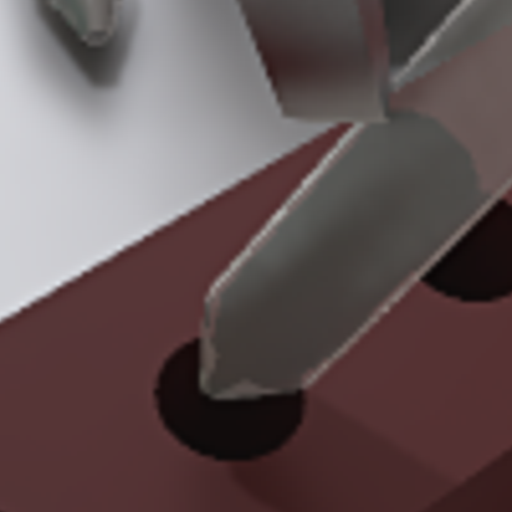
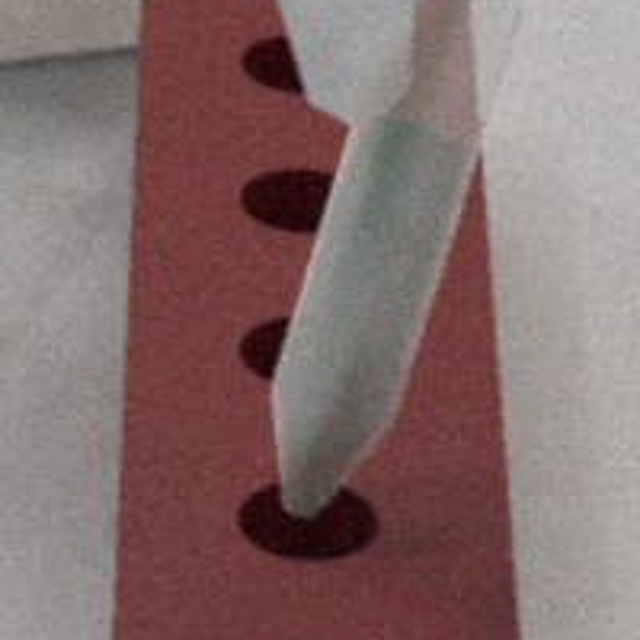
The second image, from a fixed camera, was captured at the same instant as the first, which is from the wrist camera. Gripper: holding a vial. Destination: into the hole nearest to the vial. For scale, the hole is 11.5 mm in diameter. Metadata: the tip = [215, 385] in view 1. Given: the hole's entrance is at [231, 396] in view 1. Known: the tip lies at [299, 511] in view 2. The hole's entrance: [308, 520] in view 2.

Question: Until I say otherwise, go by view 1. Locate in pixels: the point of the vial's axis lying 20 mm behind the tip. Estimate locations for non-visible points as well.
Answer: [336, 257]
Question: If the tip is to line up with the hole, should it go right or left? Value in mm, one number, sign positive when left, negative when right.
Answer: -1.2
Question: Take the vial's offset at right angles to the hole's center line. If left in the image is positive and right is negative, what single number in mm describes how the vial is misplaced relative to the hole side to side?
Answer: +1.2 mm
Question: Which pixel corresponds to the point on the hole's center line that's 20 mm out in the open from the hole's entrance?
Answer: [251, 248]
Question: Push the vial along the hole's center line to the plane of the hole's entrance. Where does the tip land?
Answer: [214, 396]
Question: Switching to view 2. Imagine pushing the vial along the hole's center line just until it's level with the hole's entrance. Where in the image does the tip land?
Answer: [298, 527]
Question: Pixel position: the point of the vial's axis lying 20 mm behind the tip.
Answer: [371, 280]
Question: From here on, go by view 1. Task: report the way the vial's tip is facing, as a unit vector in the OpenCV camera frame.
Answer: [-0.57, 0.39, 0.72]
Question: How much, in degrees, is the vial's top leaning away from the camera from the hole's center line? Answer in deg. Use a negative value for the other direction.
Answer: +1
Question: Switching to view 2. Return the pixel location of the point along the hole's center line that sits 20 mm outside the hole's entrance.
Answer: [321, 310]
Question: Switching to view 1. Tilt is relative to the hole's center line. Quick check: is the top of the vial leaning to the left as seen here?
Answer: No.
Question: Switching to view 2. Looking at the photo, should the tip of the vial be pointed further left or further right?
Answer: It should be pointed further right.
